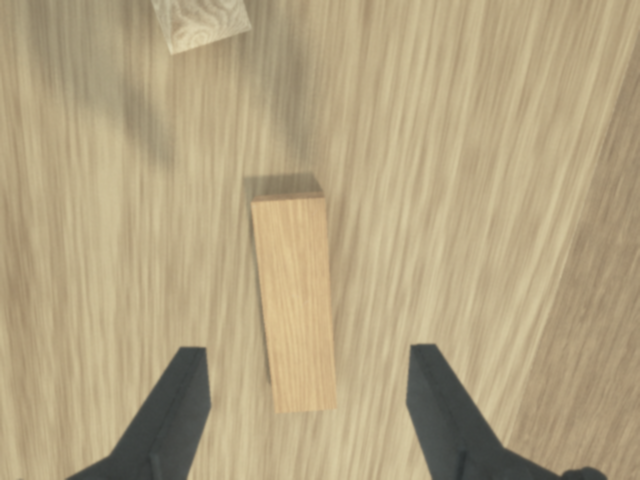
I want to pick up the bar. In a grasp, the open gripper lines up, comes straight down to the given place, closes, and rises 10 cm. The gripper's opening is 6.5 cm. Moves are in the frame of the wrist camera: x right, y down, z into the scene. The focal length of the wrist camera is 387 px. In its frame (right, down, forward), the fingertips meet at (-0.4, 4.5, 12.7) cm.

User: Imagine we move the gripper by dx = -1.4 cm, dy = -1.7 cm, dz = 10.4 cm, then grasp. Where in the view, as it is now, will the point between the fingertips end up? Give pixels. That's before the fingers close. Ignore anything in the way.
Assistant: (290, 285)

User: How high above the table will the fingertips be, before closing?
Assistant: 0.9 cm

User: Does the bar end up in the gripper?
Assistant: Yes
